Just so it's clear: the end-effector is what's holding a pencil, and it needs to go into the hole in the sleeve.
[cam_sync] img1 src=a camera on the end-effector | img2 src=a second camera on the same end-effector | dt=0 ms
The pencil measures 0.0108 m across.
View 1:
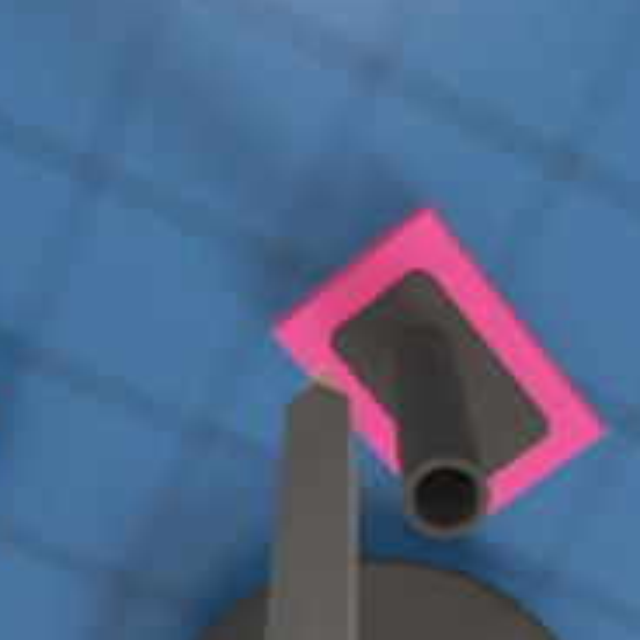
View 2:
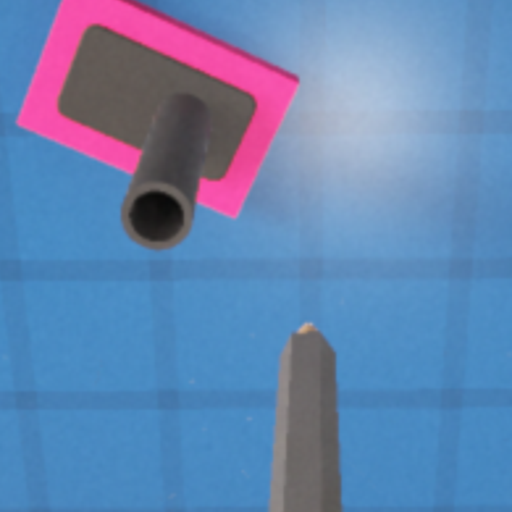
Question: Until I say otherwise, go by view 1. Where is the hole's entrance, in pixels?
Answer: [446, 497]
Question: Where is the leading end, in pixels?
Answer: [322, 369]
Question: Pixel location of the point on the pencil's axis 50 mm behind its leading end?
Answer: [315, 542]
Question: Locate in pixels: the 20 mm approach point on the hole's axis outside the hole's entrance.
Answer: [455, 550]
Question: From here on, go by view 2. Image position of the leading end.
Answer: [308, 324]
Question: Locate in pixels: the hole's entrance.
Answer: [156, 216]
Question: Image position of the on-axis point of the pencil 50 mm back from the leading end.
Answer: [306, 436]
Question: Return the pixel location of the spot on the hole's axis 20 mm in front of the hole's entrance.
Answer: [146, 253]
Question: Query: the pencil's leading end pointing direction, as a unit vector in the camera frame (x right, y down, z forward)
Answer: [0.02, -0.37, 0.93]
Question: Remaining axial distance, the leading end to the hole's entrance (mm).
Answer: 16.7 mm
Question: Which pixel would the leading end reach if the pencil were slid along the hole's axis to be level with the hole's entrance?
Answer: [306, 290]
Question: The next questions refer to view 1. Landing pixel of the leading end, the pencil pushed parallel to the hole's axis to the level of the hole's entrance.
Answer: [322, 334]
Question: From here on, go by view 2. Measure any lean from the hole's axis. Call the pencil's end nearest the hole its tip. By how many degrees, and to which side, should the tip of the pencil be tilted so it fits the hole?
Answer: 2° to the left
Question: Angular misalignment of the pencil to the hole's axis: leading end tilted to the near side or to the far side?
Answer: far side
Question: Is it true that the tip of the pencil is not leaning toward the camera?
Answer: Yes
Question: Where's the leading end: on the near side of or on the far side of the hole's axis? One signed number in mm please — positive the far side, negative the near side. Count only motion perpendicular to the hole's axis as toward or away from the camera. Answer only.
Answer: 13.8
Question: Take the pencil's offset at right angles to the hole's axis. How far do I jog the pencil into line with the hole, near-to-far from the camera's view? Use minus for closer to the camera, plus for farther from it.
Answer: -13.8 mm
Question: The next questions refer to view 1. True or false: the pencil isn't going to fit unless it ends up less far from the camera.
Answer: False
